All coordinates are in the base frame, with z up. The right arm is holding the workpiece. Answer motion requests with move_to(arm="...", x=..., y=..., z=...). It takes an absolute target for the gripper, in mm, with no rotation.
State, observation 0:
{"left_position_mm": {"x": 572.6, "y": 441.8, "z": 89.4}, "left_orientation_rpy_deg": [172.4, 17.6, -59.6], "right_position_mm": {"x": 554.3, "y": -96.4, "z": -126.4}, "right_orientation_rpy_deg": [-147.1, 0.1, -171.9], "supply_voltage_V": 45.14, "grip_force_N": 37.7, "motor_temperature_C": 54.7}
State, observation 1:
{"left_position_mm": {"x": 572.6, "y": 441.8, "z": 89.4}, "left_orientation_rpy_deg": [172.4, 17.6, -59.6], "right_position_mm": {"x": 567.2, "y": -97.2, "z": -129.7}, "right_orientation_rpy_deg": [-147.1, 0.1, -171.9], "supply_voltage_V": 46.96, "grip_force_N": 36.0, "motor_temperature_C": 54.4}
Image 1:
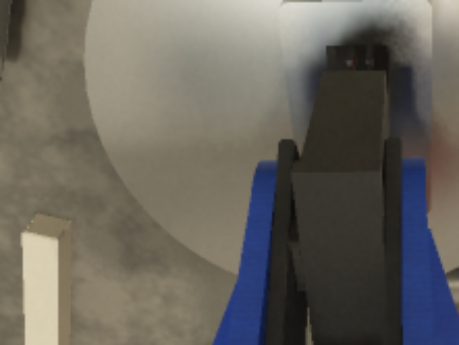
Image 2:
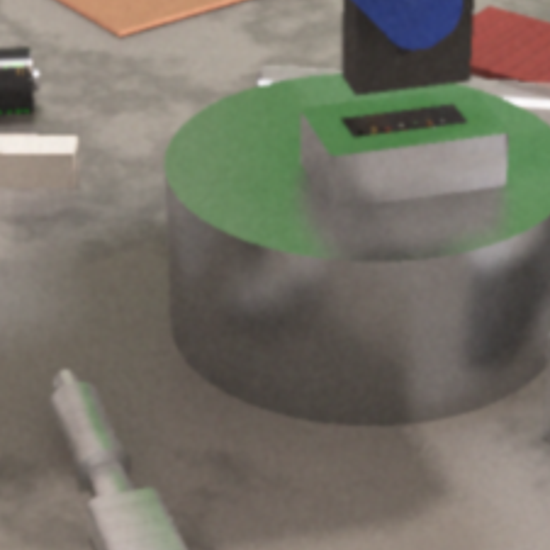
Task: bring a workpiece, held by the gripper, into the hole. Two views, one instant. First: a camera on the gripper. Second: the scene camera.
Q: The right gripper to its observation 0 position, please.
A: move_to(arm="right", x=554.3, y=-96.4, z=-126.4)
